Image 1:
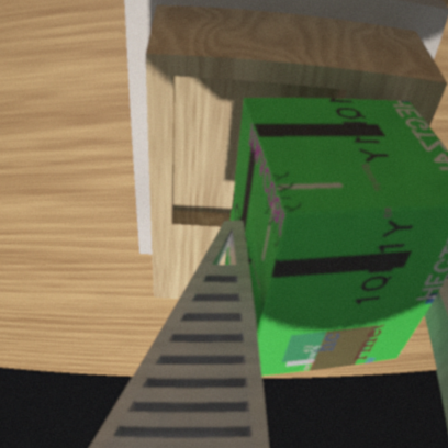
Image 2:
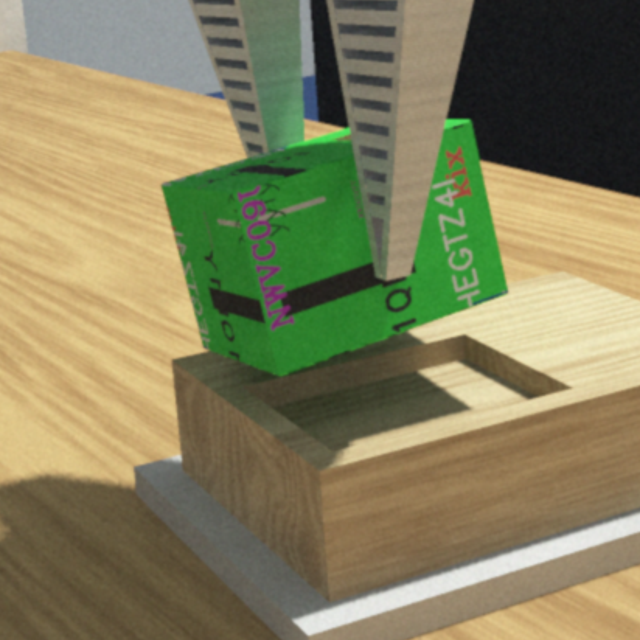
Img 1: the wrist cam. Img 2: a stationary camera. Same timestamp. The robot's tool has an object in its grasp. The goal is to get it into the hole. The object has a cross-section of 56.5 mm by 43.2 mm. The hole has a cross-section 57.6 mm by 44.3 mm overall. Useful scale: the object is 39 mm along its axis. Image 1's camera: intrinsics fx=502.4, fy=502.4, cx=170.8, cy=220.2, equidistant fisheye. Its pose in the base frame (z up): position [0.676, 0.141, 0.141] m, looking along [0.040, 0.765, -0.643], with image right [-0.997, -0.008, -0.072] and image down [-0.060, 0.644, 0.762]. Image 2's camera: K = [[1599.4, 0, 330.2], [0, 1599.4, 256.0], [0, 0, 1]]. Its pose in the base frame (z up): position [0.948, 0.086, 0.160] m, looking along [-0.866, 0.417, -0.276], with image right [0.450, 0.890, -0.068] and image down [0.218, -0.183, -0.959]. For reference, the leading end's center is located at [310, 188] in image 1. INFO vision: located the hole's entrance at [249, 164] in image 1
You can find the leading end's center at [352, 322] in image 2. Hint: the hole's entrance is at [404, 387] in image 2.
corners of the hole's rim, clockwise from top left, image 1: [173, 76], [347, 90], [304, 232], [171, 224]
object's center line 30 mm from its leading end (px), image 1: [345, 272]
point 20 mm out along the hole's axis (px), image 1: [252, 217]
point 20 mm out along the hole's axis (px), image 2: [399, 300]
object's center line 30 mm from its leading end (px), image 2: [321, 193]
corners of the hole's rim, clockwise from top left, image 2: [242, 386], [464, 334], [573, 388], [332, 451]
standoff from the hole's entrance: 11.3 mm
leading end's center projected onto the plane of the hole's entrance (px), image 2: [356, 370]
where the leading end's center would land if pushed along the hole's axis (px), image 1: [306, 160]

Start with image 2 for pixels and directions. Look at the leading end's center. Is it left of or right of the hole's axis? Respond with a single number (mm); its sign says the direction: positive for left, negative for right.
10.5

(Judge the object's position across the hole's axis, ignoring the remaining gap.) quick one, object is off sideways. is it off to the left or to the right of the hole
to the left

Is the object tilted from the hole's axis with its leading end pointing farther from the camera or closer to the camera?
closer

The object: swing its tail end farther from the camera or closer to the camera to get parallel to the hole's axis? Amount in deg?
closer, 4.5°

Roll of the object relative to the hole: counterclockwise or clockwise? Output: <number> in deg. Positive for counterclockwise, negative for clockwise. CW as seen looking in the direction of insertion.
0.0

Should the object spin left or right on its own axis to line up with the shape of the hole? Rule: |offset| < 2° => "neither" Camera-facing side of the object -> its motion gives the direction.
neither

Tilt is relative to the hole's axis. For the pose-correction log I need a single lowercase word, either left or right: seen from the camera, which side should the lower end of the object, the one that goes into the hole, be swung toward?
left

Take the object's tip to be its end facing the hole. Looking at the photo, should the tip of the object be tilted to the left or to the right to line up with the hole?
To the left.

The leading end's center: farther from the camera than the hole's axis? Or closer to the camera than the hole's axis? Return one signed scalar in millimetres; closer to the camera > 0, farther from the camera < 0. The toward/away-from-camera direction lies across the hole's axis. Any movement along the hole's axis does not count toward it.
-12.7

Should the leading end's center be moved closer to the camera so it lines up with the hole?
yes

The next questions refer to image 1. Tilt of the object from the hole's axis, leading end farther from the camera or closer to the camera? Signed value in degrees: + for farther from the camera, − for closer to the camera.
4.3

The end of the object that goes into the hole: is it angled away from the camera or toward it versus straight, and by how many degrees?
Away from the camera, 4.3°
